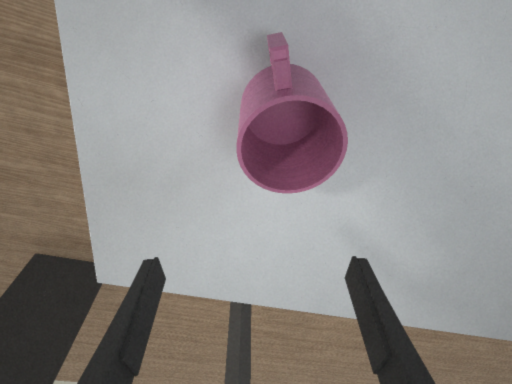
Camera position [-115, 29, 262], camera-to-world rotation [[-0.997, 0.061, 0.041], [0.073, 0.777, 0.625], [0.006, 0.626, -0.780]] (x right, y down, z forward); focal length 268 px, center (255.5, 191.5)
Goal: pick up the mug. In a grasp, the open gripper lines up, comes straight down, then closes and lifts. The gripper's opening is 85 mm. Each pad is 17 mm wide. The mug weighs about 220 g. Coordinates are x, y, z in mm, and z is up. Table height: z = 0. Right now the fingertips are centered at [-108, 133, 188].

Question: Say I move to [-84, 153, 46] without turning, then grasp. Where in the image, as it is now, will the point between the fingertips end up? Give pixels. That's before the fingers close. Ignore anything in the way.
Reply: [230, 151]

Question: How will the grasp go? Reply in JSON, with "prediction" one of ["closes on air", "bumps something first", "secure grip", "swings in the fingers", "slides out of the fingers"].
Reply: {"prediction": "secure grip"}
